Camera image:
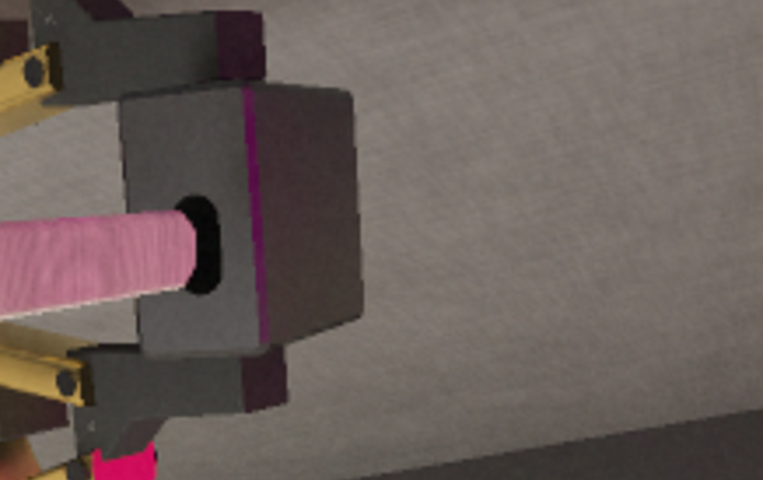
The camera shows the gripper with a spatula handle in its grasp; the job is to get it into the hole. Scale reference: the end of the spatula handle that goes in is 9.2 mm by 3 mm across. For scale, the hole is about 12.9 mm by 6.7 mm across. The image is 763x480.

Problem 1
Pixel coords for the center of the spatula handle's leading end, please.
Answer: (188,248)
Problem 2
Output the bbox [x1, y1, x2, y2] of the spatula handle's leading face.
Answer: [181, 225, 195, 271]
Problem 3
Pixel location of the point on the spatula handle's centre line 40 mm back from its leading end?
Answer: (32,267)
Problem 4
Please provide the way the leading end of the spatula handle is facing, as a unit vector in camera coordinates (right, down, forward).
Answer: [0.39, -0.25, 0.89]
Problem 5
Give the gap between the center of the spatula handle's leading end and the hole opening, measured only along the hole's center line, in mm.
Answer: 9.5 mm
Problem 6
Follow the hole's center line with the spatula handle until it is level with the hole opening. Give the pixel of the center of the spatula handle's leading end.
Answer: (217,243)
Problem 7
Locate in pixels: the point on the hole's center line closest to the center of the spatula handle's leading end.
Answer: (167,250)
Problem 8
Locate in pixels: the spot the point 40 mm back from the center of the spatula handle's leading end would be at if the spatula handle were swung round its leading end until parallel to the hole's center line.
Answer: (30,274)
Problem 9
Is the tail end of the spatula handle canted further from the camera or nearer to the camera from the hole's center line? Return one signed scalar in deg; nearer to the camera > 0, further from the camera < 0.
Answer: 0
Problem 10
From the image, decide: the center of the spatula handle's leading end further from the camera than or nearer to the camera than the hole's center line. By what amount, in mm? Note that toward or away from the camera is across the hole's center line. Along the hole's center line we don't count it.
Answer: nearer, 2.9 mm
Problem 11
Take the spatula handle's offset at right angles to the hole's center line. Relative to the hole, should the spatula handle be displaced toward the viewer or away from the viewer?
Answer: Away from the viewer
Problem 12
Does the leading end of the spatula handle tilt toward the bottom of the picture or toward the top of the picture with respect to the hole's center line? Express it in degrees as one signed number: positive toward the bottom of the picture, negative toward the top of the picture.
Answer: 1
